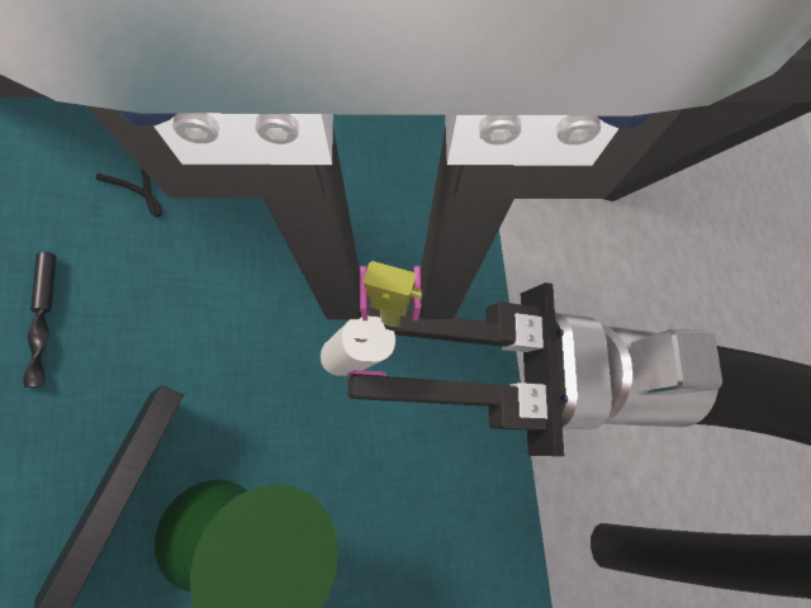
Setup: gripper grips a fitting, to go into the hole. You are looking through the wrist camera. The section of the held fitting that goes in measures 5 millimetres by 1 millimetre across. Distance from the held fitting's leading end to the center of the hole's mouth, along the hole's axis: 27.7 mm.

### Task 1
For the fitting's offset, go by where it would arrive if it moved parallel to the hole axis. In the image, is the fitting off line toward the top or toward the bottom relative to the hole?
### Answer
Toward the bottom
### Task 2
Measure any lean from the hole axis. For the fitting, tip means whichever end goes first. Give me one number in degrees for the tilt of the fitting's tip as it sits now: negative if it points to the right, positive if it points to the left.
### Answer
-17.6°
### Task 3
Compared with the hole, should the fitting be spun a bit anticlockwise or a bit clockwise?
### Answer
anticlockwise
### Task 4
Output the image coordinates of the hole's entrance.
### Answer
[361, 340]
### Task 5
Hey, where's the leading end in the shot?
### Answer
[390, 329]
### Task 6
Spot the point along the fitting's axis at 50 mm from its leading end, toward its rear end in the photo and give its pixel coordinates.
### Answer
[389, 288]
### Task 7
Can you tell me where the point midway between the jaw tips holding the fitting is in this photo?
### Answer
[390, 301]
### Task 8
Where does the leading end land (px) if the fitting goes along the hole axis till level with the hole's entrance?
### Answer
[369, 343]
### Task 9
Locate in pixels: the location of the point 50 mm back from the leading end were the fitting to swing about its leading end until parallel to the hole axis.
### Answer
[446, 290]
